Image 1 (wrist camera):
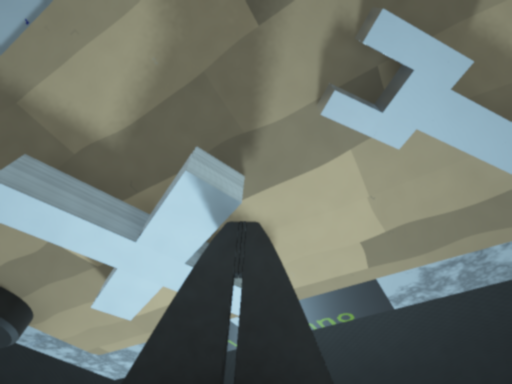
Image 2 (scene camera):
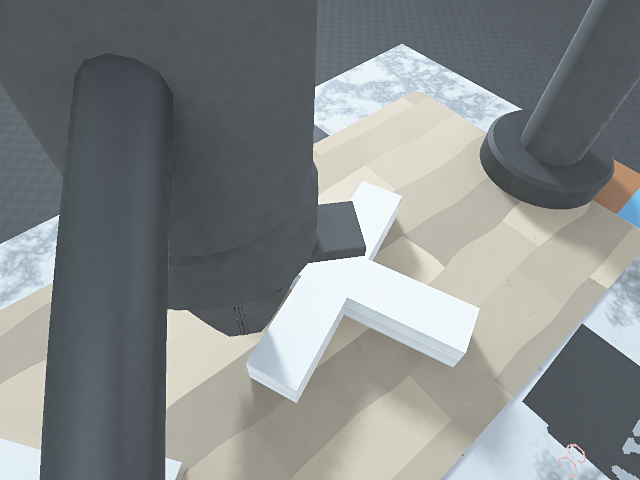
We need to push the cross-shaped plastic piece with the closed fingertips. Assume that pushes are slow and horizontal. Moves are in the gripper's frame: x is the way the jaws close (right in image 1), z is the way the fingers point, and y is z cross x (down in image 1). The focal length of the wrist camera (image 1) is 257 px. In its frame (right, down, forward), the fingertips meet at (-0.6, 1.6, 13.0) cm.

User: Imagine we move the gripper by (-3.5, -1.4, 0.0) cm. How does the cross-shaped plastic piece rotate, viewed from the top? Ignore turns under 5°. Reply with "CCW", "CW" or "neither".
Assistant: CCW

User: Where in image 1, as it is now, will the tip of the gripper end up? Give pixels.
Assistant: (168, 201)

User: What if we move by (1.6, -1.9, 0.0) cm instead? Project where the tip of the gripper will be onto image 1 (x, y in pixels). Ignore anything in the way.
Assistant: (277, 193)
